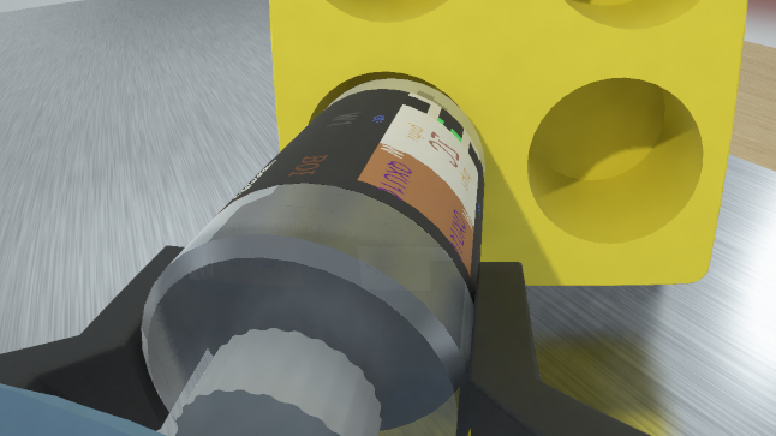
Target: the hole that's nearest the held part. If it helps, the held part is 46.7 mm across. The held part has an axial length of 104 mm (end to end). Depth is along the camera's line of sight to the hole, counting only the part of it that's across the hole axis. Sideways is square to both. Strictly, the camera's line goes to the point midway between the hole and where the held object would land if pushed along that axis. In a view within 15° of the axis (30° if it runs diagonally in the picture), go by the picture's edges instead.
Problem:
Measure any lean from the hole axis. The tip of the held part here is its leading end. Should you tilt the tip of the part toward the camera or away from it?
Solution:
toward

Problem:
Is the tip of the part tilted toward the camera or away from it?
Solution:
away

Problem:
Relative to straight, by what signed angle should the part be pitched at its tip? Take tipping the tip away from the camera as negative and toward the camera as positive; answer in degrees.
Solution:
+3°

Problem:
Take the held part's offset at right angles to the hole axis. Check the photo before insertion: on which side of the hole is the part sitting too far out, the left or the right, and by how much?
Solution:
The right, 2.3 mm
